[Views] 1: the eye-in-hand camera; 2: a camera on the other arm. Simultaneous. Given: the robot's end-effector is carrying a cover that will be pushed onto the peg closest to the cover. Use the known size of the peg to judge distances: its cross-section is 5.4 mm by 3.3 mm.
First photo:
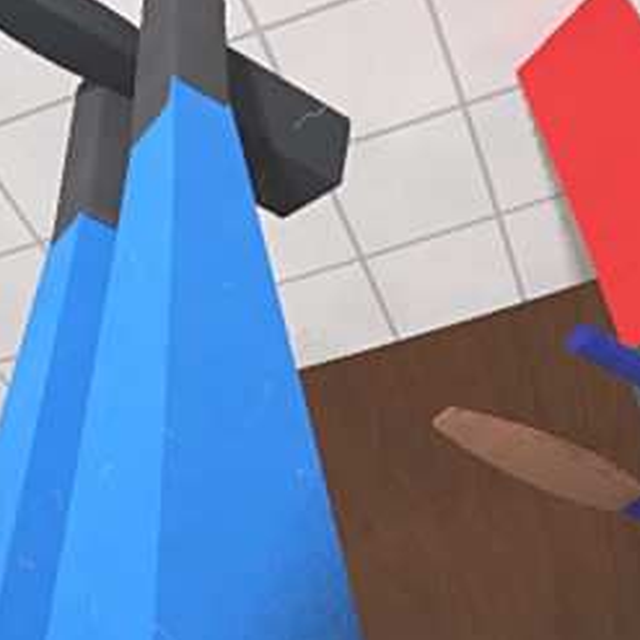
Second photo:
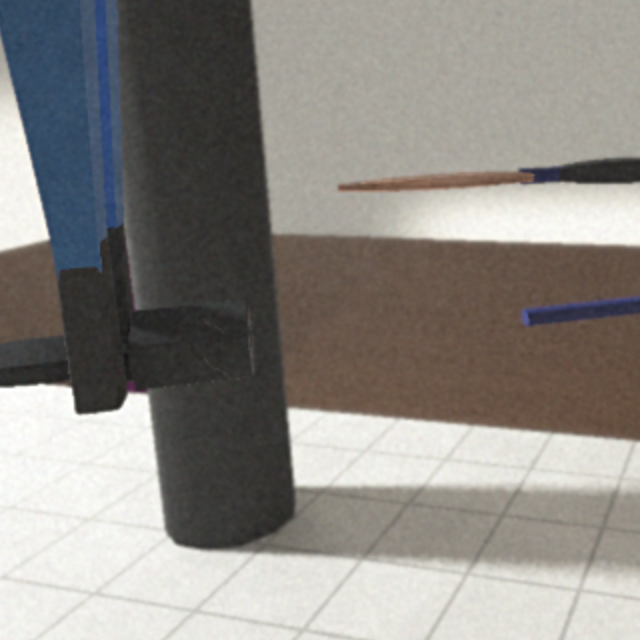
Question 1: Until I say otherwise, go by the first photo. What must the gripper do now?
Twist the cover 21° counterclockwise, as seen from its tail end. Move the cover 2.5 mm down in the image and 2.8 mm away from the camera. Then guide it straight on.

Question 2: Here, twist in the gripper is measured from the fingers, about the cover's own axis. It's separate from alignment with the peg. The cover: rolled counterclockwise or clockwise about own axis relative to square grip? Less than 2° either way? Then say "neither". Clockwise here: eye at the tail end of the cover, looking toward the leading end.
Clockwise

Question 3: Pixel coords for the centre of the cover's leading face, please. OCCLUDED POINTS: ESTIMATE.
(317, 170)

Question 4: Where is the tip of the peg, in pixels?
(579, 337)

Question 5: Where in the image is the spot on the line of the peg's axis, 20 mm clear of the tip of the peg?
(495, 290)

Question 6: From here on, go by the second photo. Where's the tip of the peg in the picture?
(525, 317)

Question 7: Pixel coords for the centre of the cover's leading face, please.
(250, 337)

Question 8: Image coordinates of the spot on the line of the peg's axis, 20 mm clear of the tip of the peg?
(435, 327)

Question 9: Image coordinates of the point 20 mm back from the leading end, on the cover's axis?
(143, 349)

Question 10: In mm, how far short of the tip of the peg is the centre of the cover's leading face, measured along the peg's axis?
57.4 mm

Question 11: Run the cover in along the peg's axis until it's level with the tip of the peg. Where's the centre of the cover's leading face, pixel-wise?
(520, 308)

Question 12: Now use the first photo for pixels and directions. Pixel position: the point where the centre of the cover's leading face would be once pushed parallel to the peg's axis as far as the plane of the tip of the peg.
(597, 329)

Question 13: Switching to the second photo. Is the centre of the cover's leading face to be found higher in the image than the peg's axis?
Yes

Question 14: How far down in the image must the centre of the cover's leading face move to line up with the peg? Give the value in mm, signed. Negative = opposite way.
2.2

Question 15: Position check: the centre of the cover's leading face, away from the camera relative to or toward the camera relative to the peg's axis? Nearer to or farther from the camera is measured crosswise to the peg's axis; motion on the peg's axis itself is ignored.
Away

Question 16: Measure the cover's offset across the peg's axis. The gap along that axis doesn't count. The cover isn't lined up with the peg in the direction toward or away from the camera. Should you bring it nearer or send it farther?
Nearer
